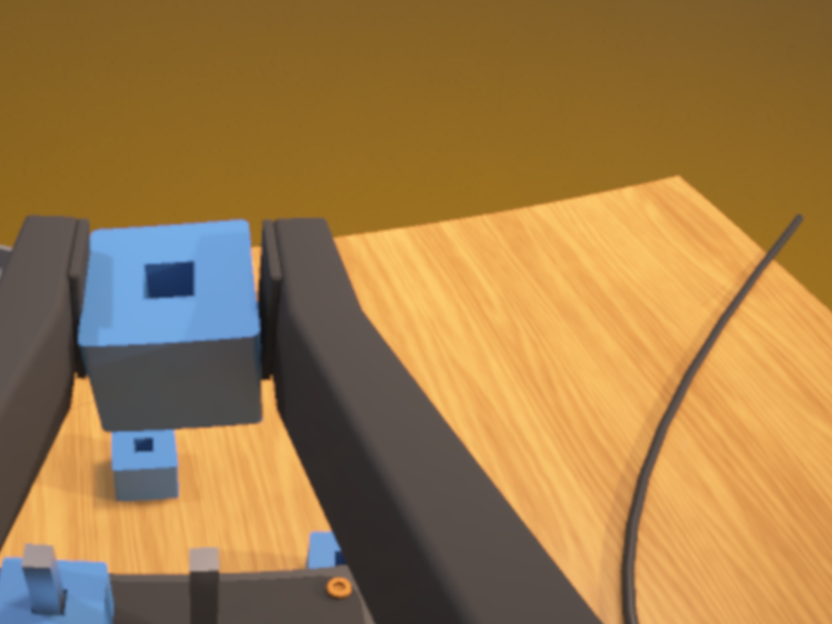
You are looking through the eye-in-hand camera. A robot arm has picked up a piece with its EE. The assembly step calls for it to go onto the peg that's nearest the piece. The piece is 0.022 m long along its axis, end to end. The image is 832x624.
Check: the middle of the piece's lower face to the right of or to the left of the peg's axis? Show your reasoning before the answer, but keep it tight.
Bottom at [181, 370], peg at [204, 558]
Gap along the axis ≈ 61.9 mm
Pushed straight on, it lands at [186, 564]
Its miss has a component of 17.3 px left
Scale that way ≈ 4.74 px/mm
Offset = 17.3 / 4.74 = 3.6 mm
=> left
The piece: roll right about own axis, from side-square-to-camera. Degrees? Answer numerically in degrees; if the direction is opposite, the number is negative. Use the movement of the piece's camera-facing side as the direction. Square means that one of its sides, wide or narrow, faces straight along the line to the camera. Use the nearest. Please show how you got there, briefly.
Across its bottom, its midline runs from [105, 373] to [258, 364]
Square to the camera, that would run from [105, 379] to [257, 358]
So it's rolled about 6° left
=> -6
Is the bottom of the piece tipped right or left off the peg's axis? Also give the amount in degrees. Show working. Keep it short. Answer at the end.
Bottom at [181, 370]
20 mm back along its center line: [169, 288]
If it were straight, that would be at [179, 279]
The difference has a component of 9.3 px left
At about 6.57 px/mm, that's 9.3 / 6.57 = 1.4 mm
Its top leans asin(1.4 / 20) = 4° that way, so its bottom points right
=> right, 4 degrees
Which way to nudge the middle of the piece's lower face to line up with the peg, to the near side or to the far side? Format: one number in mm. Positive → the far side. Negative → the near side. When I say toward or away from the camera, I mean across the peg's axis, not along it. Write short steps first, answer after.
Bottom at [181, 370], peg at [204, 558]
Gap along the axis ≈ 61.9 mm
Pushed straight on, it lands at [186, 564]
Its miss has a component of 5.4 px to the near side
Scale that way ≈ 3.67 px/mm
Offset = 5.4 / 3.67 = 1.5 mm
=> 1.5
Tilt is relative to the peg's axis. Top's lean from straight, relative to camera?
6° toward the camera.
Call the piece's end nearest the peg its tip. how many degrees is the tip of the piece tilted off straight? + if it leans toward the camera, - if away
-6°
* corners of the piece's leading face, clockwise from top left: [110, 320], [253, 310], [264, 424], [100, 433]
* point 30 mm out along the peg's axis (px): [204, 478]
